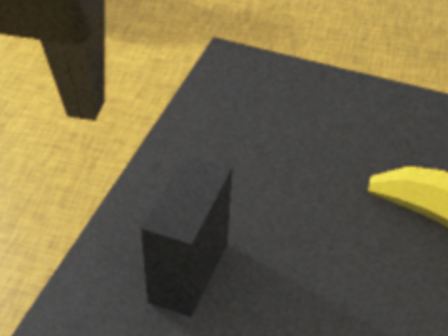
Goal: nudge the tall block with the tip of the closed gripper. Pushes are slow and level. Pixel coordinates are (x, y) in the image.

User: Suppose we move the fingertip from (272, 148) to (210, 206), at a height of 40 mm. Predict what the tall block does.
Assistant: It slides along with almost no turn.
